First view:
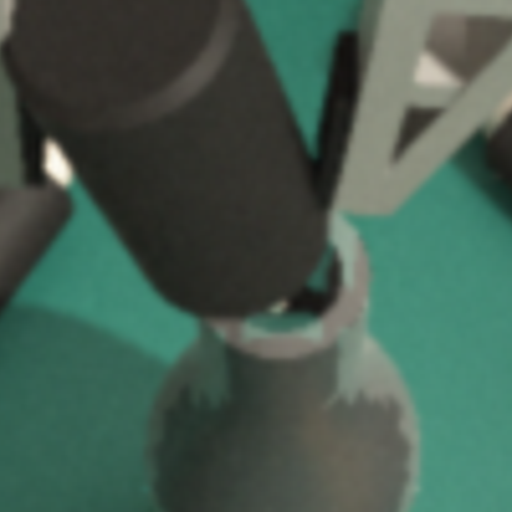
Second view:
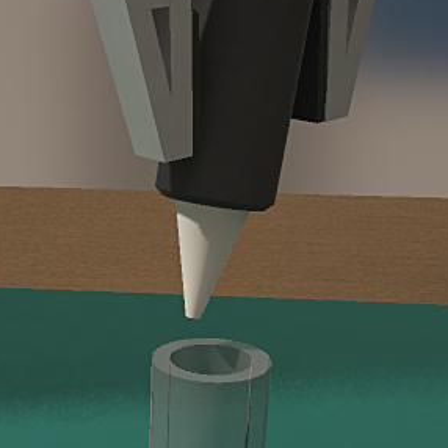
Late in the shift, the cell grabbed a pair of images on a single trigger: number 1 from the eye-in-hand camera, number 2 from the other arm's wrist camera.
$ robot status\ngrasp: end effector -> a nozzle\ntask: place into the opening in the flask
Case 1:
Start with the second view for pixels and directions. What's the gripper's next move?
Swing the nozzle's rear end 7.3 deg to the left and 8.0 deg toward the viewer, pivoting on its tip. Move the nozzle 2.7 mm to the right and 3.7 mm toward the viewer. Then guide it straight in.
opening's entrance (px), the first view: [281, 274]
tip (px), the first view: [273, 302]
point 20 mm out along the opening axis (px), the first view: [280, 177]
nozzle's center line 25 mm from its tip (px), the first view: [207, 182]
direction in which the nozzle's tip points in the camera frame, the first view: [0.36, 0.43, 0.83]
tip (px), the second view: [193, 316]
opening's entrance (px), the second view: [211, 359]
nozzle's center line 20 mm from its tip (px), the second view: [218, 169]
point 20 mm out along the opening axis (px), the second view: [218, 213]
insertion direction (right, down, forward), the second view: [0.00, 0.93, 0.37]
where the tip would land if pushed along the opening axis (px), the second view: [191, 348]
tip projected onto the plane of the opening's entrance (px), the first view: [273, 321]

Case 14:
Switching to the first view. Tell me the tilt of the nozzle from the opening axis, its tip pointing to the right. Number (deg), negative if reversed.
10.8
